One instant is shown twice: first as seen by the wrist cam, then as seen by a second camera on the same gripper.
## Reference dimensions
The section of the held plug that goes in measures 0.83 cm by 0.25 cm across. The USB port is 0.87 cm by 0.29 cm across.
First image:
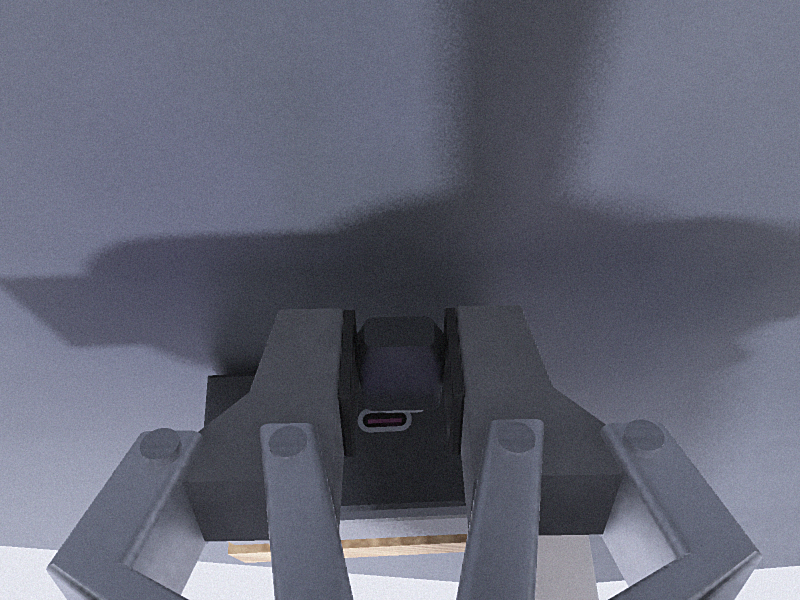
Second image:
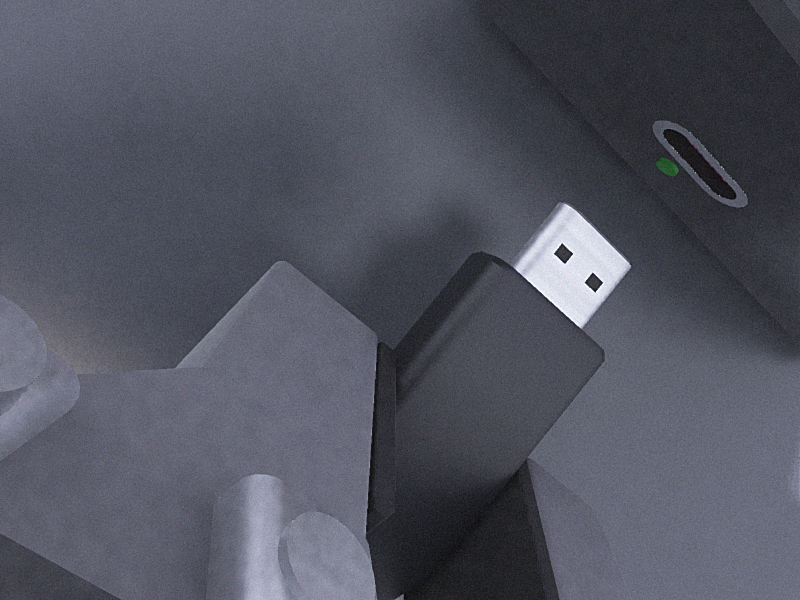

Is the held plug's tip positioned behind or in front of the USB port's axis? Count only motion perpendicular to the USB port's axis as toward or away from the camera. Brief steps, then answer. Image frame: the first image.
The first image: tip at [402, 406], USB port at [384, 419]
The second image: tip at [596, 233], USB port at [700, 164]
Let g be the gap along the axis, d the offset away from the first image's camera, and s the offset to the right in the first image
s ≈ 3.6 mm
In the first image it looks 2.1 mm out along the axis: 0.28 g + 0.96 d - 0.04 s = 2.1
In the second image it looks 8.5 mm out along the axis: 0.92 g + 0.35 d - 0.19 s = 8.5
Solving: g = 10.2 mm, d = -0.6 mm
Answer: In front

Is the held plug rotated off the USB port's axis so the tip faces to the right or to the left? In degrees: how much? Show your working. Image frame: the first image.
Tip at [402, 406]
30 mm back along its center line: [399, 344]
If it were straight, that would be at [402, 343]
The difference has a component of 2.3 px to the left
At about 6.91 px/mm, that's 2.3 / 6.91 = 0.3 mm
Its rear end leans asin(0.3 / 30) = 1° that way, so its tip points to the right
Answer: 1° right
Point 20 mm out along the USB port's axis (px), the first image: [381, 386]
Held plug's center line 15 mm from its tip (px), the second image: [479, 380]
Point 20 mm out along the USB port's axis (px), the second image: [546, 351]
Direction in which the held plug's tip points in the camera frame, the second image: [0.63, -0.78, 0.02]
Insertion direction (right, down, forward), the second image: [0.64, -0.77, 0.02]
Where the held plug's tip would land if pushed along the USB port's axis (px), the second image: [678, 134]
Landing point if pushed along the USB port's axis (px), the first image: [403, 422]

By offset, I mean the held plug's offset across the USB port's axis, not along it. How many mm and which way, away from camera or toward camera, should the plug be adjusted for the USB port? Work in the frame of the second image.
2.3 mm away from the camera.

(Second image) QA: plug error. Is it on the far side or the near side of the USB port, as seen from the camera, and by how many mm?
Near side, 2.3 mm
